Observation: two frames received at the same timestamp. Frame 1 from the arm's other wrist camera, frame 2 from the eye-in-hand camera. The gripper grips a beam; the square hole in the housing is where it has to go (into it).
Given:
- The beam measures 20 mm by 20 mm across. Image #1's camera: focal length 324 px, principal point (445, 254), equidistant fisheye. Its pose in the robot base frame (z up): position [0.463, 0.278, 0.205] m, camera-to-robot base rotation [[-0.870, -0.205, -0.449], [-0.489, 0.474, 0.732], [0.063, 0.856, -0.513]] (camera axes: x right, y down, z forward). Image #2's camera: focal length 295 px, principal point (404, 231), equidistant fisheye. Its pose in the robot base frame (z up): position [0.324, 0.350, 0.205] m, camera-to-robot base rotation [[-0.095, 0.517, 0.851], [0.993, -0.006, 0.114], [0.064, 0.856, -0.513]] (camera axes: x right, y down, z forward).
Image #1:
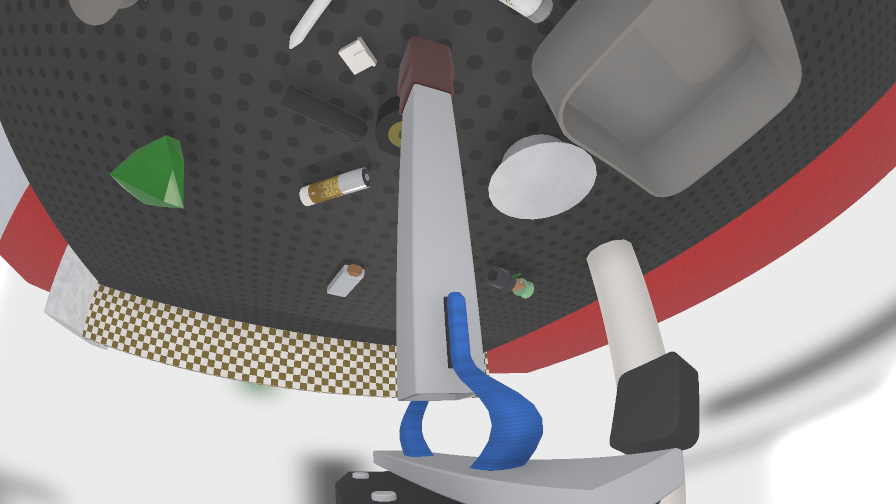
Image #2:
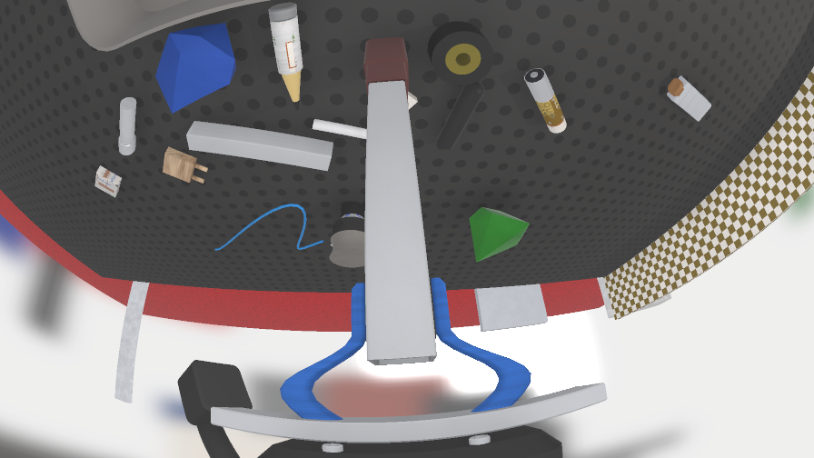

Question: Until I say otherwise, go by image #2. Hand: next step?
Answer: It's lined up and straight, so push it straight in.

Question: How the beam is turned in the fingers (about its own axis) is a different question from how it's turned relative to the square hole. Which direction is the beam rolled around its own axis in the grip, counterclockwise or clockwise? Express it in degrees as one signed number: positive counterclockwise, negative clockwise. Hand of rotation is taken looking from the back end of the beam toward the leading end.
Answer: 0
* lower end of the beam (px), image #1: (426, 104)
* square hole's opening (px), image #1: (426, 102)
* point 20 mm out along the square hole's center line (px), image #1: (426, 124)
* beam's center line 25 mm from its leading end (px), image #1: (427, 132)
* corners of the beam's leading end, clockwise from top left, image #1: (414, 83), (451, 94), (437, 123), (402, 114)
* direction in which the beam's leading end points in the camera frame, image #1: [-0.06, -0.86, 0.51]
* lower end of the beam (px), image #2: (387, 96)
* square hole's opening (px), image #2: (387, 95)
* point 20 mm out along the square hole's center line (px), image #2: (388, 115)
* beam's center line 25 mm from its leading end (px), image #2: (389, 122)
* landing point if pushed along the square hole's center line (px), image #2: (387, 95)
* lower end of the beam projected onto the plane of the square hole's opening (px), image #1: (426, 102)
